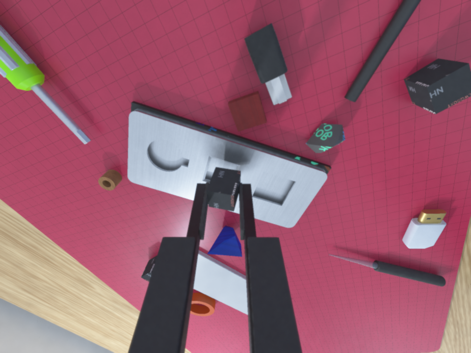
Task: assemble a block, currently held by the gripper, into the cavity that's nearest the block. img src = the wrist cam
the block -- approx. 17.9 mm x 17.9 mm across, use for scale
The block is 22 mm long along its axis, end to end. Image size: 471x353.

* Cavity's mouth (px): (220, 173)
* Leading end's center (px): (228, 177)
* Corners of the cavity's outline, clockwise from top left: (210, 157), (237, 166), (229, 187), (204, 179)
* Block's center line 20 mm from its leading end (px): (221, 199)
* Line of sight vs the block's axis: 50°
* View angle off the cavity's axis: 34°
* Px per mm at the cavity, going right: 1.3
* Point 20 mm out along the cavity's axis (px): (216, 189)
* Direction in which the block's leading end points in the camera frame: [0.22, -0.72, 0.66]
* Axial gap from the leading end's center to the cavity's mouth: 10.7 mm
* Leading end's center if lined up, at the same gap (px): (218, 181)
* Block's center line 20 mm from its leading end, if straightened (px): (224, 194)
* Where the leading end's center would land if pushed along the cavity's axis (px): (230, 169)
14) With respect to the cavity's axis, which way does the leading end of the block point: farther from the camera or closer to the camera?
Closer
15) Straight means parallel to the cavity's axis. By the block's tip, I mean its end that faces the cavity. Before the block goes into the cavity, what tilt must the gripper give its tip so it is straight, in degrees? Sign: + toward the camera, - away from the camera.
-15°
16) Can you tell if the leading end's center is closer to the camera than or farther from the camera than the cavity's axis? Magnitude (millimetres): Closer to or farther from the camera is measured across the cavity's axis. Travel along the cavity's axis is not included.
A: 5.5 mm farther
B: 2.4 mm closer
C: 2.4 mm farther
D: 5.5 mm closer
D
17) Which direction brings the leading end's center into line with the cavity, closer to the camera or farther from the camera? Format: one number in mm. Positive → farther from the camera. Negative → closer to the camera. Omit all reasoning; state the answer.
5.5
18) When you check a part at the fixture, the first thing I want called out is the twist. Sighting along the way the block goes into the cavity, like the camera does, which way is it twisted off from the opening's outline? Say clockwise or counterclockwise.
counterclockwise
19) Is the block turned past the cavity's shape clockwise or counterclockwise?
counterclockwise
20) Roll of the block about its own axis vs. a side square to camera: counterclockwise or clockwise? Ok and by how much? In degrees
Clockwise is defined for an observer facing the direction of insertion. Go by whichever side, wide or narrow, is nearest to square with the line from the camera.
Counterclockwise, 14°
